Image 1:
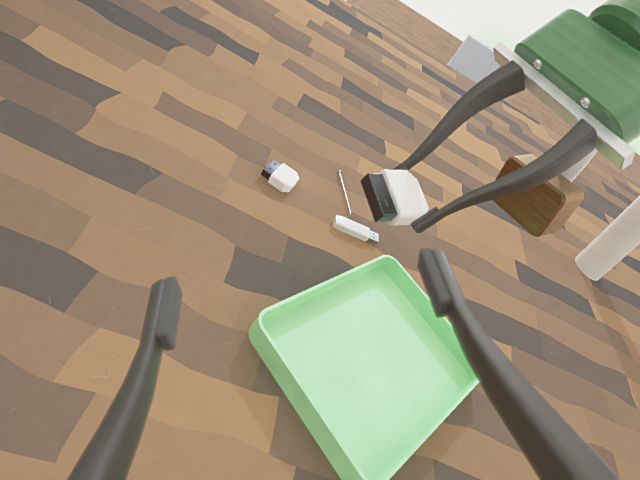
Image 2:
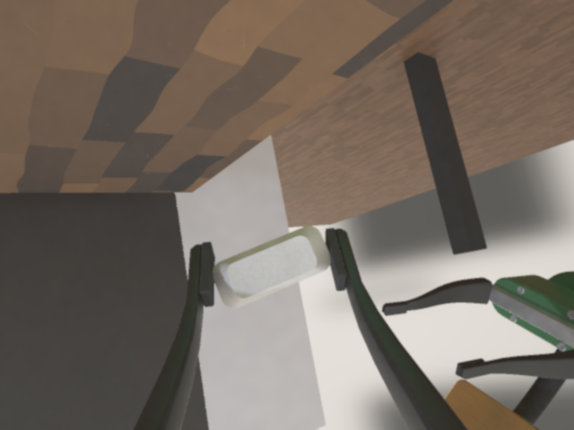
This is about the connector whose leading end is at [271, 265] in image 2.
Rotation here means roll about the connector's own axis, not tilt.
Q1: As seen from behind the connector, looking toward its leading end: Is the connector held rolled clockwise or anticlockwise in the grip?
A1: anticlockwise

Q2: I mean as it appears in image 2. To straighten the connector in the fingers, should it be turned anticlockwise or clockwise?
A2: clockwise

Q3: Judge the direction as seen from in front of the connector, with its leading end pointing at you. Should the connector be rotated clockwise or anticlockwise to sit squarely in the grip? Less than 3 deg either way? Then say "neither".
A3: anticlockwise

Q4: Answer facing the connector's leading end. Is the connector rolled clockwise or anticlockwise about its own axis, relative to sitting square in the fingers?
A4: clockwise
